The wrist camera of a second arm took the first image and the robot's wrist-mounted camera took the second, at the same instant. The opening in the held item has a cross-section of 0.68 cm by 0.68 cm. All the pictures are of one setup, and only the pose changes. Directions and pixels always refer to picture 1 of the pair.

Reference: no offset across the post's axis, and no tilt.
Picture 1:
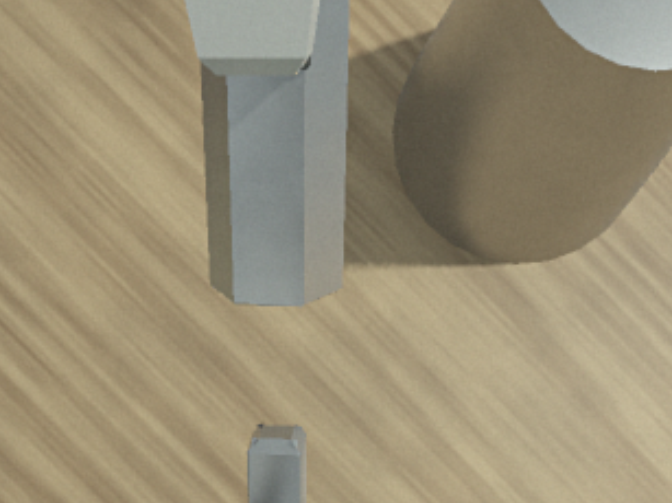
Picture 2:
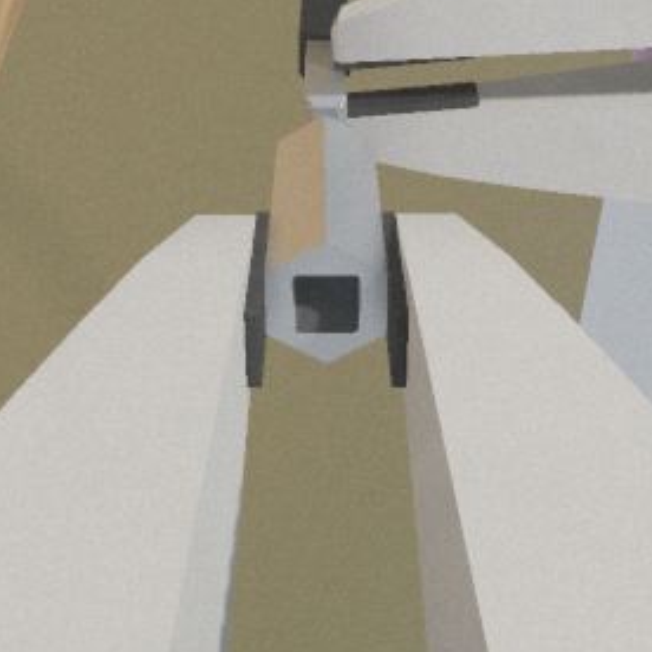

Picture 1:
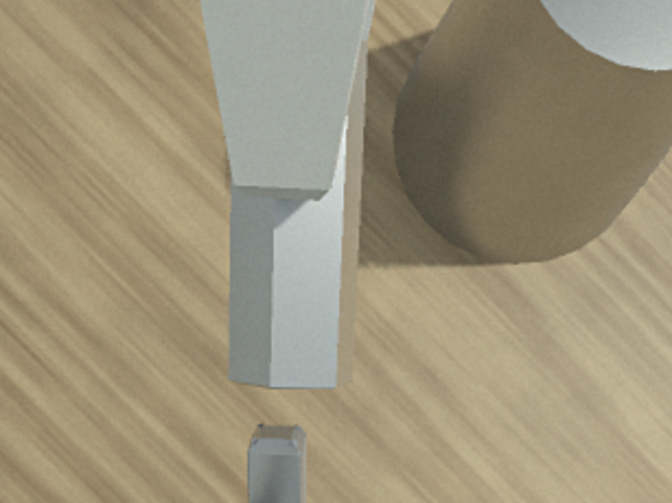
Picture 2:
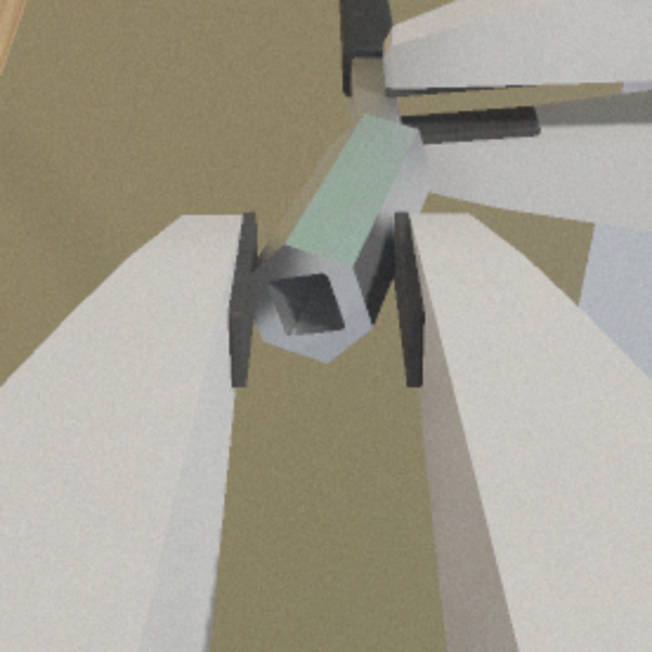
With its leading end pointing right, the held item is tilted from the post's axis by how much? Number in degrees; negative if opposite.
-2

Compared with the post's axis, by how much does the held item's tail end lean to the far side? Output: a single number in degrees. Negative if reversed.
+15

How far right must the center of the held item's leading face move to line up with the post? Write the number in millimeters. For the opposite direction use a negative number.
-1.6

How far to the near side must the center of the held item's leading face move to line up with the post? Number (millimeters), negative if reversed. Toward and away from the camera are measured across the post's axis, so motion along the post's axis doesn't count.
-0.1

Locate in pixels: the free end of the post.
[277, 431]

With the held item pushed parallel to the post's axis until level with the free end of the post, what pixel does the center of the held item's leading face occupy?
[291, 432]

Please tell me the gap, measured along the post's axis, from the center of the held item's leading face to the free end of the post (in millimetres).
6.1 mm

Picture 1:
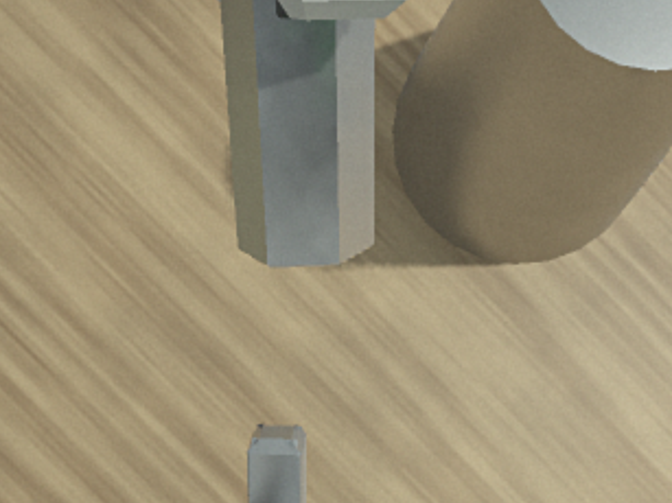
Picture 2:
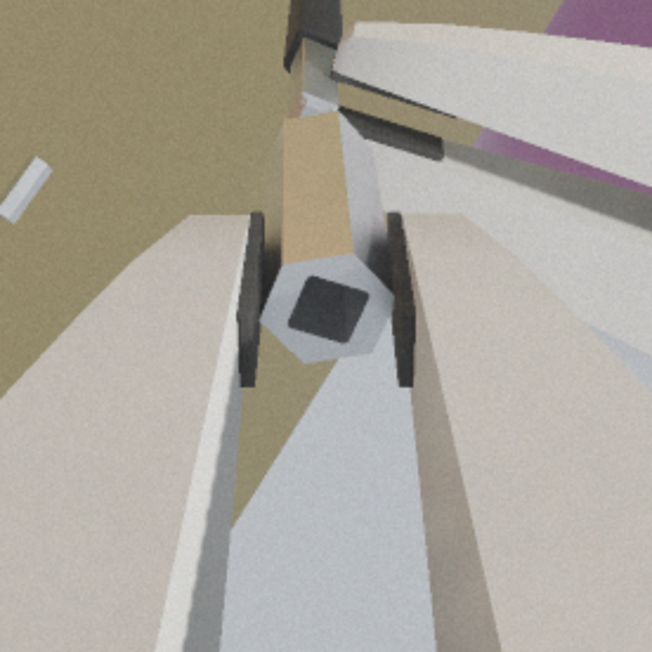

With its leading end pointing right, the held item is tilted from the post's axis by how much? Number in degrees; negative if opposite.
+2

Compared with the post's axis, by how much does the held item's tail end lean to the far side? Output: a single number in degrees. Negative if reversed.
-3

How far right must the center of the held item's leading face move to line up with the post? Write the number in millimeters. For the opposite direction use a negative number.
-3.2

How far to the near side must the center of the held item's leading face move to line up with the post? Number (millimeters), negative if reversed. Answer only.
-0.2

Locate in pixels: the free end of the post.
[277, 431]

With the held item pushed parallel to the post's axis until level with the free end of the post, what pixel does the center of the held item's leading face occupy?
[304, 432]

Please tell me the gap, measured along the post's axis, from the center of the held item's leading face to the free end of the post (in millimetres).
21.0 mm

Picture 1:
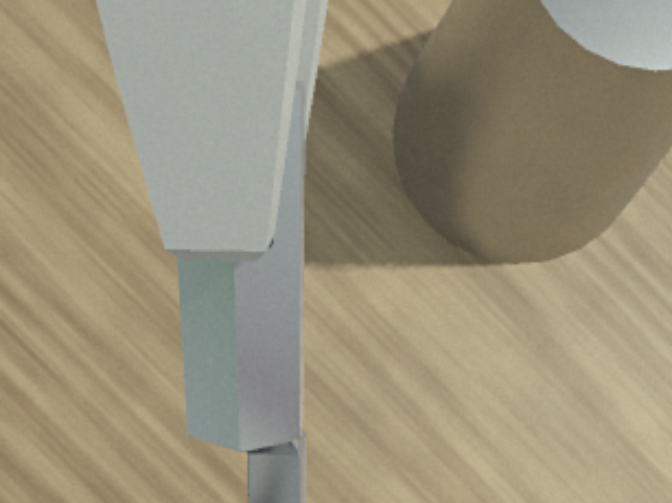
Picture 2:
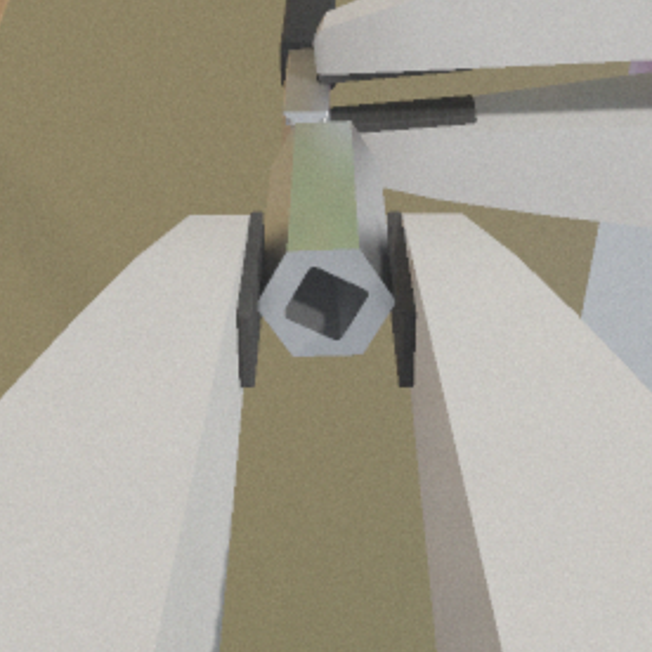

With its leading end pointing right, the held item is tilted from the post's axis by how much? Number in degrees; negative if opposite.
0

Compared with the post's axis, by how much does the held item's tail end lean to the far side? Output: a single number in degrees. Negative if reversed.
0

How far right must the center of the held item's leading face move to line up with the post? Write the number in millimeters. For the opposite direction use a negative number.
+3.4

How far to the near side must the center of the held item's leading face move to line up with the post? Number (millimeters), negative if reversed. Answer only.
-2.0

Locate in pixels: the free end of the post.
[277, 431]

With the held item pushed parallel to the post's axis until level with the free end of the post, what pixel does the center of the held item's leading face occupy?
[247, 440]

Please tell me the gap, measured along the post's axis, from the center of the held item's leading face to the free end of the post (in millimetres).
1.7 mm

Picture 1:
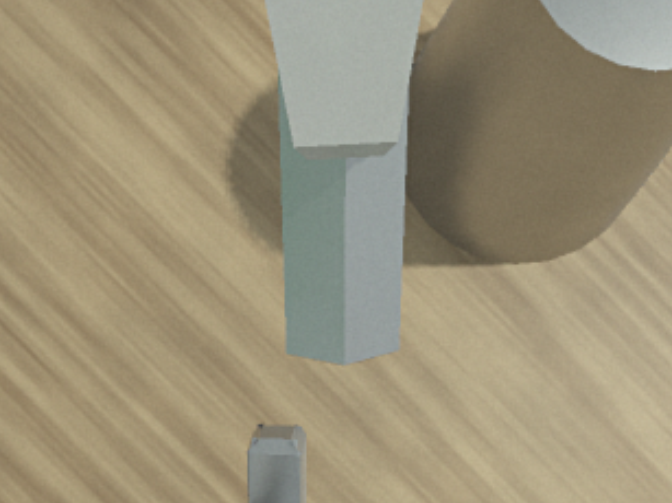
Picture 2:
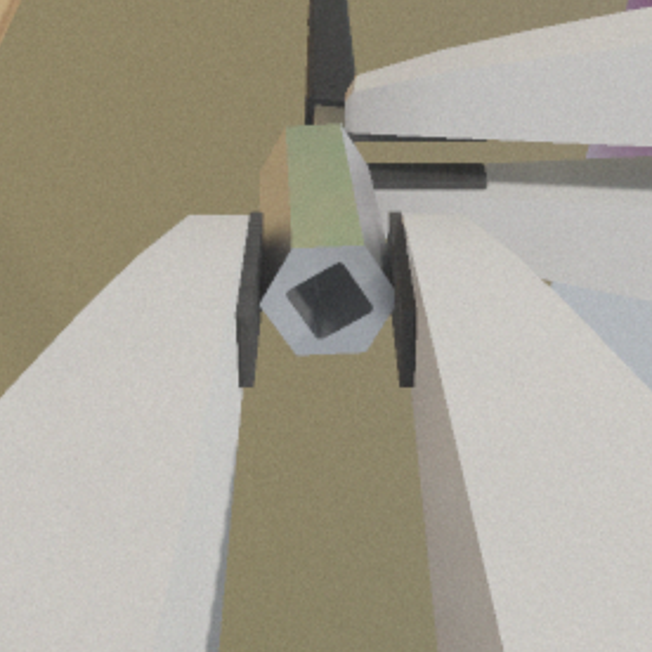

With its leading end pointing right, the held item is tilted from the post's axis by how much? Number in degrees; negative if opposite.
+1

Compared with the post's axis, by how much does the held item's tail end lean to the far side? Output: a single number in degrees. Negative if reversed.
-3

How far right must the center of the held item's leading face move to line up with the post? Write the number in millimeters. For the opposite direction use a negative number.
-7.1

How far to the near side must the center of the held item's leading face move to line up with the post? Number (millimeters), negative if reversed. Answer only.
+2.8

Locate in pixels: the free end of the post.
[277, 431]

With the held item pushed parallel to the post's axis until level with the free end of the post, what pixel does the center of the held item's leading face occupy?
[338, 422]

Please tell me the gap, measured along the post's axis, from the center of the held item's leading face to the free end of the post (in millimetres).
9.8 mm
